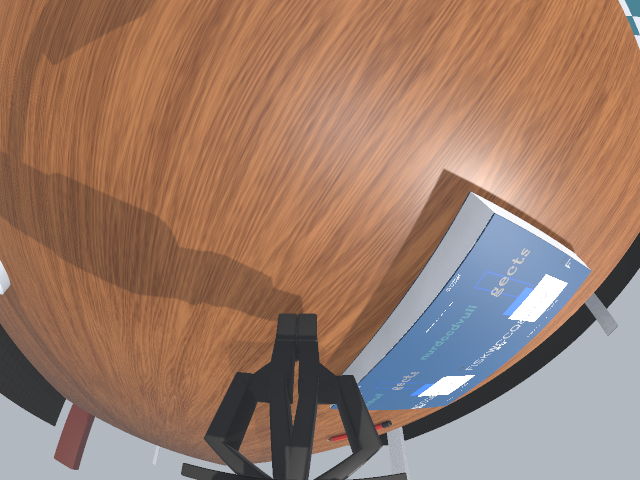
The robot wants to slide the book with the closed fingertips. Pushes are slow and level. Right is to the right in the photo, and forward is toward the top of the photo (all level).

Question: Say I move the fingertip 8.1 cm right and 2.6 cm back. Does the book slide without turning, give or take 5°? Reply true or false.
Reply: true
